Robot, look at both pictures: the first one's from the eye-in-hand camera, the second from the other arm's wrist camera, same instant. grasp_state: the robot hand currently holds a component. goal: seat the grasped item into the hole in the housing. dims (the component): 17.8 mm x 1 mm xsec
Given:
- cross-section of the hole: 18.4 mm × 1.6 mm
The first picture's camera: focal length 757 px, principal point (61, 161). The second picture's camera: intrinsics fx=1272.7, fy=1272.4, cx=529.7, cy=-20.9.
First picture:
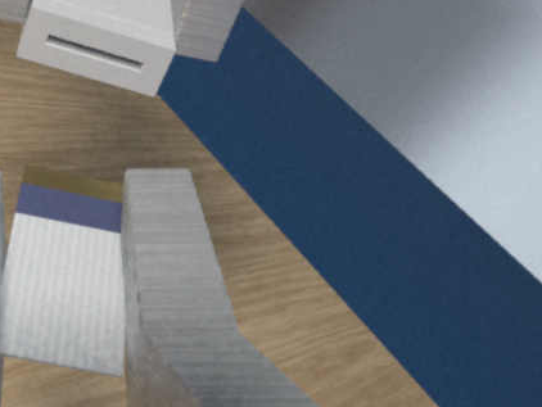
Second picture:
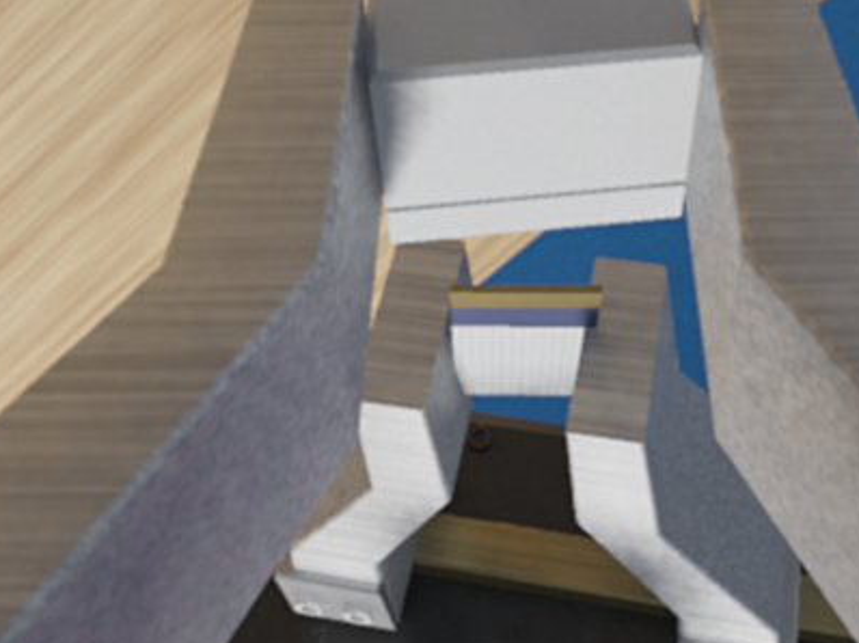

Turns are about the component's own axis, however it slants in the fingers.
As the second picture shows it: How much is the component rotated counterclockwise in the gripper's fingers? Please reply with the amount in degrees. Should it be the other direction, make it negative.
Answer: +10
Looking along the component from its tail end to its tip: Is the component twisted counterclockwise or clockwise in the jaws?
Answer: Clockwise
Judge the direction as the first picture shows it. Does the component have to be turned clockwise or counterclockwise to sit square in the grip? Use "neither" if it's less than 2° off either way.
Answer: Counterclockwise
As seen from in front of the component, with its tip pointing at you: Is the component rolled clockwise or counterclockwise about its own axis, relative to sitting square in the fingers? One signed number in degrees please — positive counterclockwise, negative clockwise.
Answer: +10
